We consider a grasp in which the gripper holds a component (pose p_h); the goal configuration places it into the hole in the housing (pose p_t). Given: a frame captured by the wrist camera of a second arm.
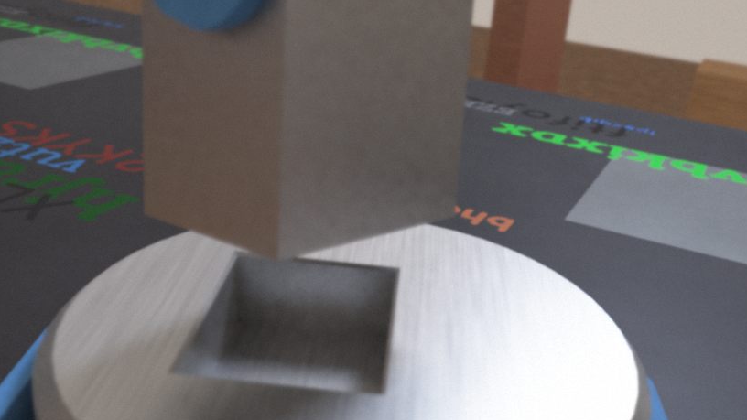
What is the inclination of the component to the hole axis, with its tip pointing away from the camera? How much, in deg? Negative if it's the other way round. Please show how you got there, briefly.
If it were straight, the component would be seen about 67° from end-on
It's seen about 76° from end-on
Its rear end leans 76 - 67 = 9° away from the camera, so its tip points toward the camera
=> -9
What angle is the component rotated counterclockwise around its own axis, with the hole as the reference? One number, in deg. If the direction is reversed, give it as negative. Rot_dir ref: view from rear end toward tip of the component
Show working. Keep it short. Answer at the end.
Across its tip, its midline runs from (205, 236) to (387, 199)
Matched to the hole, that would run from (285, 250) to (323, 189)
So it's rolled about 37° clockwise
=> -37
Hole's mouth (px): (299, 313)
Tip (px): (307, 215)
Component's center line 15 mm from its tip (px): (313, 65)
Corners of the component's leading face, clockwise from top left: (144, 214), (327, 184), (454, 216), (277, 261)
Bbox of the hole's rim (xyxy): [173, 252, 396, 392]
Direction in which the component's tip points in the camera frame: [-0.07, 0.96, 0.26]
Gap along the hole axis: 11.4 mm
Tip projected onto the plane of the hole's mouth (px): (302, 313)
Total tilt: 9°
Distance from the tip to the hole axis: 0.3 mm
